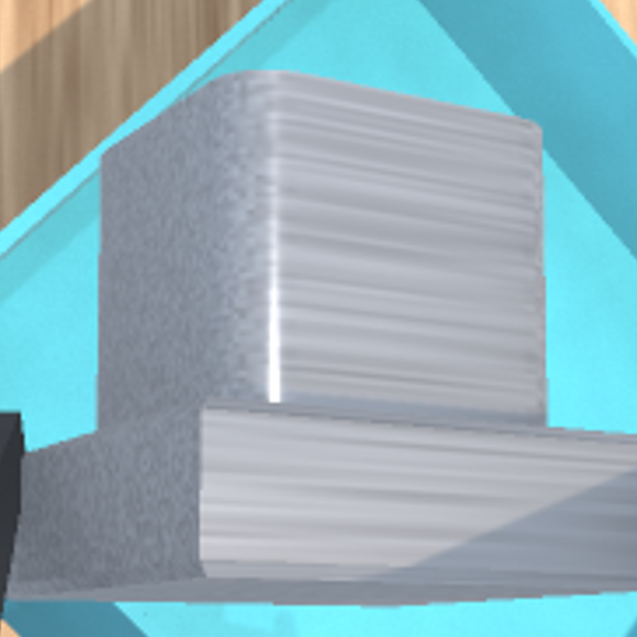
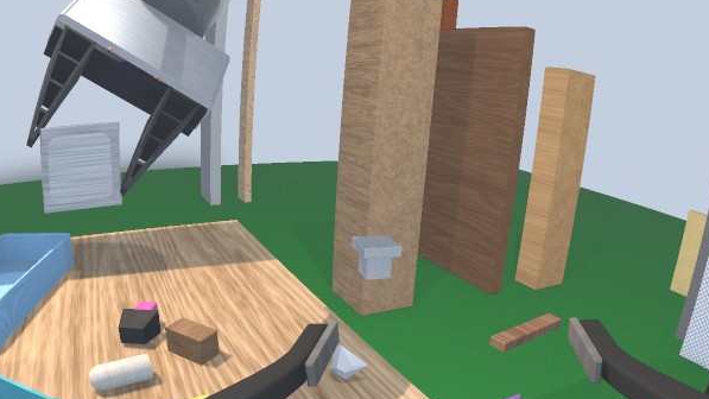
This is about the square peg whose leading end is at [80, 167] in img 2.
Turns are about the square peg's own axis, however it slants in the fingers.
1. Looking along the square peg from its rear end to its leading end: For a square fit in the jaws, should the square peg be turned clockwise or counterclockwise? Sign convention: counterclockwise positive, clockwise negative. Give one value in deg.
+31
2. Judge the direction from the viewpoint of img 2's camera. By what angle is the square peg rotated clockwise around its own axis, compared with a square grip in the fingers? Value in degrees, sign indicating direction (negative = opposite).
-31
